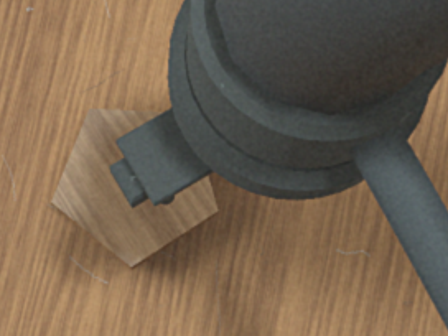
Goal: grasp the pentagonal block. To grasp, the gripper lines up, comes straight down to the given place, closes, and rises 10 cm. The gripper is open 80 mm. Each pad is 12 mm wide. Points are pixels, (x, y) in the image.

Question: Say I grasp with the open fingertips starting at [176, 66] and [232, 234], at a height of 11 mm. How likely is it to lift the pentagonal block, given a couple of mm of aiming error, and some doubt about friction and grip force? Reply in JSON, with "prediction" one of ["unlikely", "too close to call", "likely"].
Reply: {"prediction": "too close to call"}
